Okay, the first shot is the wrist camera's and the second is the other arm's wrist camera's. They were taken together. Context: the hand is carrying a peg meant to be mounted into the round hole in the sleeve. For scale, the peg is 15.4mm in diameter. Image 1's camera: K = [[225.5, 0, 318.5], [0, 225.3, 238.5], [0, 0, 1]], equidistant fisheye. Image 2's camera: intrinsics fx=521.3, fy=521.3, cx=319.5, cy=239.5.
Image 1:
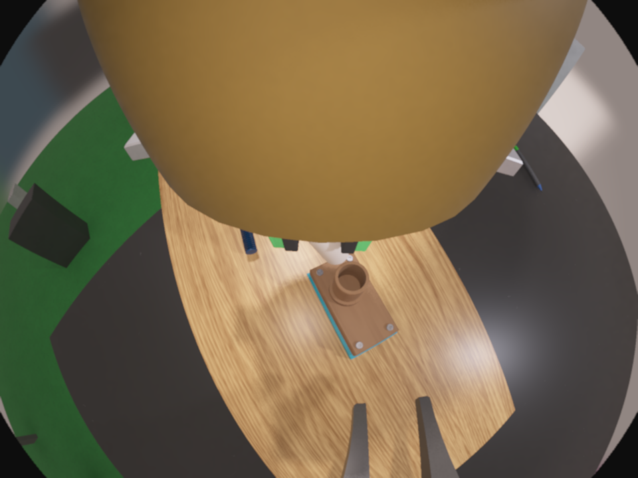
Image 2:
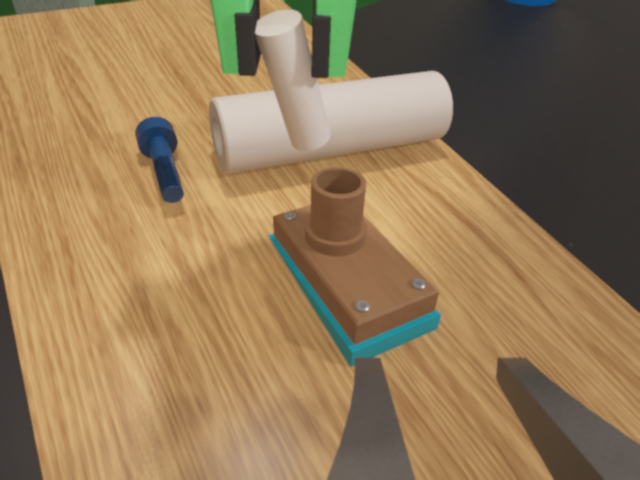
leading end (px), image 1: (335, 251)
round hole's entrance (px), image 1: (352, 277)
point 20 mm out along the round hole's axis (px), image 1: (358, 264)
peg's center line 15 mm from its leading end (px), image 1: (330, 243)
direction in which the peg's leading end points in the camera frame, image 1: [0.23, 0.31, 0.92]
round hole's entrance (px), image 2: (338, 181)
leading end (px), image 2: (310, 137)
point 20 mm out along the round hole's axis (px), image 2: (341, 133)
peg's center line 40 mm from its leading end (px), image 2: (282, 39)
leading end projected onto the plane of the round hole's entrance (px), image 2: (310, 165)
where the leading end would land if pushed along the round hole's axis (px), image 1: (333, 259)
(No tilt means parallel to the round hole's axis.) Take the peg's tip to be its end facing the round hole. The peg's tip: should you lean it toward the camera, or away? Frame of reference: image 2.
toward
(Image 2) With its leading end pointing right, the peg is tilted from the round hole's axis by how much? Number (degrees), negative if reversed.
14
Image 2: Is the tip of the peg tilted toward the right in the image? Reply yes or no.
yes
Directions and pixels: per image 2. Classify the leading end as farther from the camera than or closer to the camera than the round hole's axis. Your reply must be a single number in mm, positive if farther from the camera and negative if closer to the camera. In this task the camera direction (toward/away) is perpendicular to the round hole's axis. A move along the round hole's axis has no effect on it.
10.6
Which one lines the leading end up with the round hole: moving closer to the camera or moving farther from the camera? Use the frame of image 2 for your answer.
closer
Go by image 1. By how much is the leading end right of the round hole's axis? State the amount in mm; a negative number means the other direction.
-13.6
